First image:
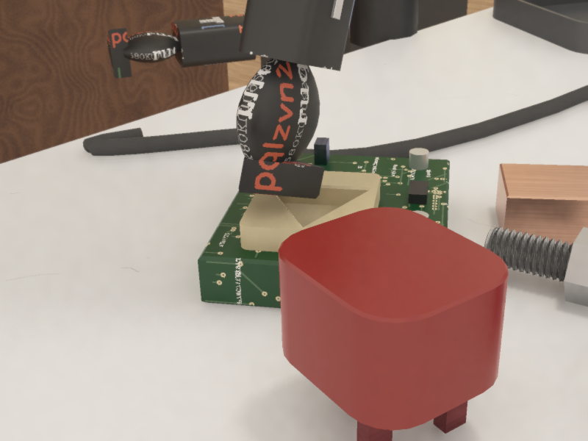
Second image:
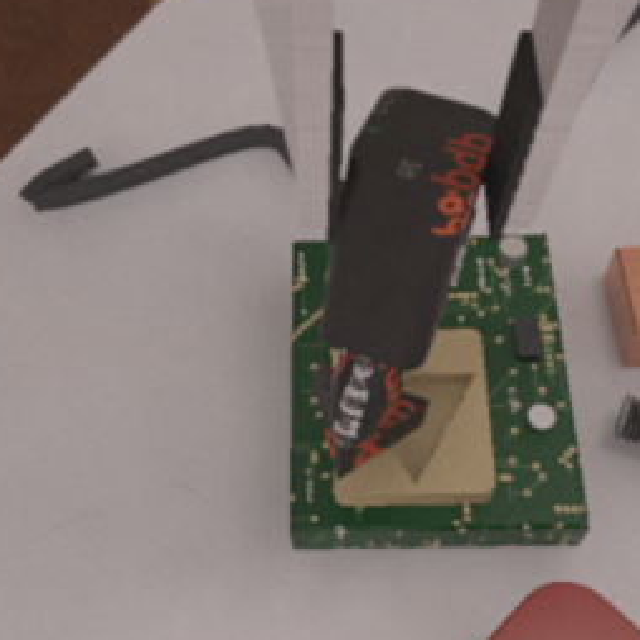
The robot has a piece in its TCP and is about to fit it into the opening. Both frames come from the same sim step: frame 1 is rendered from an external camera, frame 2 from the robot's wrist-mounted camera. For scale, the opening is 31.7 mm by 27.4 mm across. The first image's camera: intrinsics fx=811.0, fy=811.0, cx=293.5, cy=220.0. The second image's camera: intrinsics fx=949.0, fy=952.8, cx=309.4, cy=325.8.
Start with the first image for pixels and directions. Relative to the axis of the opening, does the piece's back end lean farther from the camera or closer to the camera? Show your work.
If it were straight, the piece would be seen about 66° from end-on
It's seen about 80° from end-on
Its back end leans 80 - 66 = 14° farther from the camera, so its tip points closer to the camera
So: Farther

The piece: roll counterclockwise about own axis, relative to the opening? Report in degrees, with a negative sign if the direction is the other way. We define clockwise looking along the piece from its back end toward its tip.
-20

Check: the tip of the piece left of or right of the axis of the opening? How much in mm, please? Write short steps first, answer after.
Tip at [266, 189], opening at [313, 198]
Gap along the axis ≈ 5.8 mm
Pushed straight in, it lands at [267, 207]
Its miss has a component of 47.1 px left
Scale that way ≈ 3.38 px/mm
Offset = 47.1 / 3.38 = 13.9 mm
So: Left, 13.9 mm

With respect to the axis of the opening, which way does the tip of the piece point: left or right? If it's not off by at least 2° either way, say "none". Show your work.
Tip at [266, 189]
50 mm back along its center line: [299, 14]
If it were straight, that would be at [257, 15]
The difference has a component of 41.2 px right
At about 3.71 px/mm, that's 41.2 / 3.71 = 11.1 mm
Its back end leans asin(11.1 / 50) = 13° that way, so its tip points left
So: Left

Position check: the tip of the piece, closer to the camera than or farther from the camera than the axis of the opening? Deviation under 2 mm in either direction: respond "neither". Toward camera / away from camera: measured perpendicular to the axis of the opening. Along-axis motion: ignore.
Closer

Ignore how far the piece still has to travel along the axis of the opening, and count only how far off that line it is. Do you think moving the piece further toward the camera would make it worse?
Yes
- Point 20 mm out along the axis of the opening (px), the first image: [312, 135]
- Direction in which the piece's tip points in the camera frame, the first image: [-0.19, 0.96, 0.20]
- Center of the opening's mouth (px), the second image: [410, 408]
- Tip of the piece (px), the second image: [357, 432]
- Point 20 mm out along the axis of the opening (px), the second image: [413, 370]
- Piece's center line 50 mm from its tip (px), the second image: [397, 263]
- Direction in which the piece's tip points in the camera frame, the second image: [-0.12, 0.72, 0.69]
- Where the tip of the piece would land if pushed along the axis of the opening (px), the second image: [357, 442]

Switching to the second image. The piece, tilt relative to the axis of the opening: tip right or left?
Left

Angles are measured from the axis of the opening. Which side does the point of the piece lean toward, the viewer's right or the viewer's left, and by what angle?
The viewer's left, 9°

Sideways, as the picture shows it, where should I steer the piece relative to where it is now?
Further right
